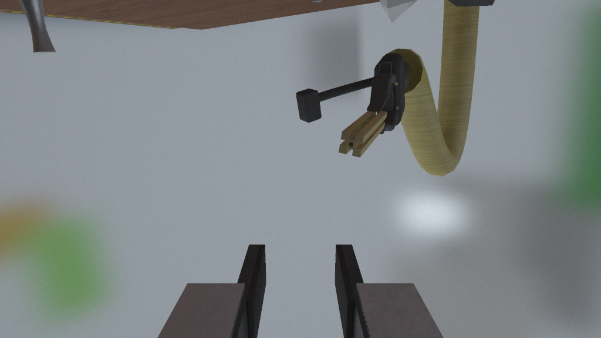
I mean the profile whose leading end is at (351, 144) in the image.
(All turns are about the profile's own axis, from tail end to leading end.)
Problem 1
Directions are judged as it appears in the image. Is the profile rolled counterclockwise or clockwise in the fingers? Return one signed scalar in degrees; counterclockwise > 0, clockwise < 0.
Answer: -13
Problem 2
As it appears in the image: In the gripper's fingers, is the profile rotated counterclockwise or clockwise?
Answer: clockwise
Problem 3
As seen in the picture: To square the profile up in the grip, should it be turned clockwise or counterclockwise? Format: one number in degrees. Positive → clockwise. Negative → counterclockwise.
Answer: -13
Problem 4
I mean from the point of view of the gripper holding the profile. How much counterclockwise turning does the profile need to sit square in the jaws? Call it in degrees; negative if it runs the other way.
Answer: -13
